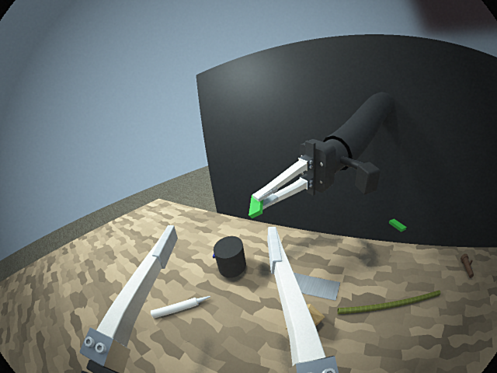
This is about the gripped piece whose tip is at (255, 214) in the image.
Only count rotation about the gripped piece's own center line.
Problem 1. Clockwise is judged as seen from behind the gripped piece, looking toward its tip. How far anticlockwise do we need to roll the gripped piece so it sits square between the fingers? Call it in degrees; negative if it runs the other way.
27
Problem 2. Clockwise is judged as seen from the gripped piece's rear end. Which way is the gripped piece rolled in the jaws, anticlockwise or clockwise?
clockwise
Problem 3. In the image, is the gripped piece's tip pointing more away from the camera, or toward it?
toward
